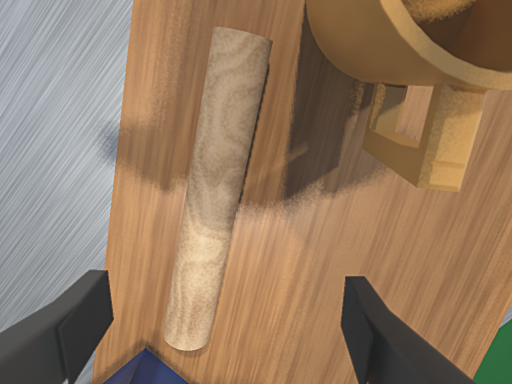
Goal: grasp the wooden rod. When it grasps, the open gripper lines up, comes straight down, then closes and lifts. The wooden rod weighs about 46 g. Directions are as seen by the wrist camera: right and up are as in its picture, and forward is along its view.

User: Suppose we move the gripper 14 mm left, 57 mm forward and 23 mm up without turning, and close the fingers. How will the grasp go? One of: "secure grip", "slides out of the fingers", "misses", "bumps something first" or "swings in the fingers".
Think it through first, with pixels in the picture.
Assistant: Open fingertips: (129, 209) and (281, 213)
Their height above the table: 20 mm
Way in: clear.
The fingers overlap it by 5 mm from their tips.
They meet a corner or a slope.
That's too steep for friction to hold.
Answer: slides out of the fingers
